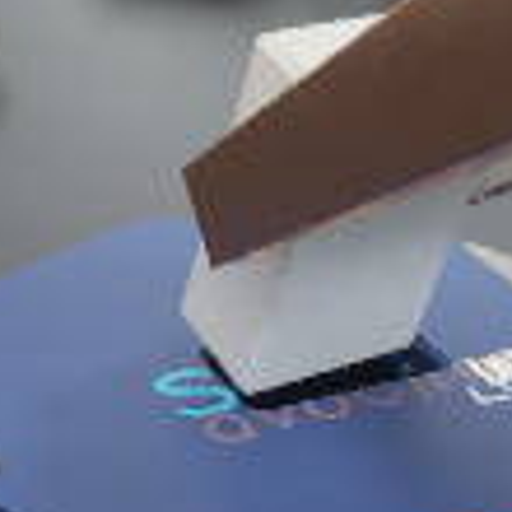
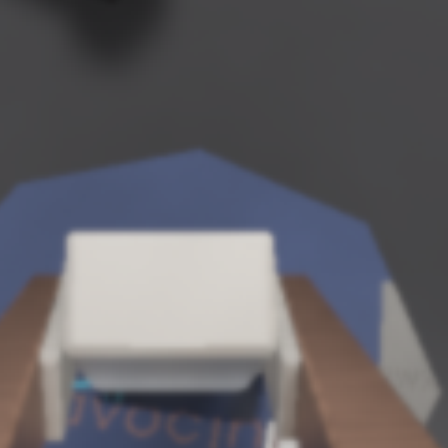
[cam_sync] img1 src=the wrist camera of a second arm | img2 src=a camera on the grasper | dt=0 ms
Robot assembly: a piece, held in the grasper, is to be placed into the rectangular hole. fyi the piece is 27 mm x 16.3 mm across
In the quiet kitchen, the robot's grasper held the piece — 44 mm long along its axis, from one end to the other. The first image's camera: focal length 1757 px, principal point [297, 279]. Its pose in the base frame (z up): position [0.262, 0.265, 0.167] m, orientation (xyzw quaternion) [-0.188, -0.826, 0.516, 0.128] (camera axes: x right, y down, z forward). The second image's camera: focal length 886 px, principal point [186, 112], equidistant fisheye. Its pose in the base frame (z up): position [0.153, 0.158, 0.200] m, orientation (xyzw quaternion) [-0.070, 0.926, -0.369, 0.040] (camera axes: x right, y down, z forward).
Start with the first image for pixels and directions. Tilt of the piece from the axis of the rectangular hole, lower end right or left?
Left
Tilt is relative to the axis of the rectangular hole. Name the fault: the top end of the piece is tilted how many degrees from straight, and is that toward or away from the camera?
15 degrees toward the camera
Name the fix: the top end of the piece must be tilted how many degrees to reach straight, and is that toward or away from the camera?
15 degrees away from the camera
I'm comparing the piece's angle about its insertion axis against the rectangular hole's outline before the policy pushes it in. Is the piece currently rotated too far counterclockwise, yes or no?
Yes.
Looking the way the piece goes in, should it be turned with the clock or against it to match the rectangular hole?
With it
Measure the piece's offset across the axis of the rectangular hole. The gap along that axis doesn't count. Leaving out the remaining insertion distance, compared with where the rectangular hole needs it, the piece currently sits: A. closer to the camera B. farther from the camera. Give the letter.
B
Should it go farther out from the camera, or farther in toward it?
Farther in toward the camera, 1.1 mm.
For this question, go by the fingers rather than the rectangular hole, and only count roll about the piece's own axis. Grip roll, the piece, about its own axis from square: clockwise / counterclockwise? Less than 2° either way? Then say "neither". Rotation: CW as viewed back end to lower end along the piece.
neither
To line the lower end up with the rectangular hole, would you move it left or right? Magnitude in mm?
3.8 mm right
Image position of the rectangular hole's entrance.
[324, 357]
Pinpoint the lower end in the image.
[295, 332]
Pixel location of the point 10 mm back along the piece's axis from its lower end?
[315, 276]
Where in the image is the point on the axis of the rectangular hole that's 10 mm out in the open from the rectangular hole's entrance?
[326, 288]
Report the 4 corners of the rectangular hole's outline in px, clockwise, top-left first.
[202, 350], [385, 311], [447, 364], [256, 408]
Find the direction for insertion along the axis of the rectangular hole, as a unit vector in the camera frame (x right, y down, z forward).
[-0.02, 0.90, 0.44]
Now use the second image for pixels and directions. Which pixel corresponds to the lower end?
[170, 344]
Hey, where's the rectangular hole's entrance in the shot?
[183, 367]
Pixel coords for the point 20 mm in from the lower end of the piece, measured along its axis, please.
[170, 325]
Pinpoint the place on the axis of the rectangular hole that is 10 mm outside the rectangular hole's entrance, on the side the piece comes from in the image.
[182, 341]
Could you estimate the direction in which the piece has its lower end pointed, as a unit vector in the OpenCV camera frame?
[-0.02, 0.40, 0.92]
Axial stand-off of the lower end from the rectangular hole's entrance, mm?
3.0 mm
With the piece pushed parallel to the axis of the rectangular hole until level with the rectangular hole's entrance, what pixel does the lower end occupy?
[170, 352]
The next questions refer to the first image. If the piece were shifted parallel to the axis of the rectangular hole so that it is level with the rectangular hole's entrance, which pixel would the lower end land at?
[295, 353]
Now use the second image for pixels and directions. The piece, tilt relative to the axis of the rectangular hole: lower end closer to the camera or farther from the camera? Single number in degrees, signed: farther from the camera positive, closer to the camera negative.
20
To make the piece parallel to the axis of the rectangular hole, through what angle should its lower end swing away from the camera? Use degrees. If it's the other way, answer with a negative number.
-20
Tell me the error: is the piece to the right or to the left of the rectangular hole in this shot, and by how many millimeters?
To the left, 2.1 millimeters
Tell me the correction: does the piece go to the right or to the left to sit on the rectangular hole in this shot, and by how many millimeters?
To the right, 2.1 millimeters
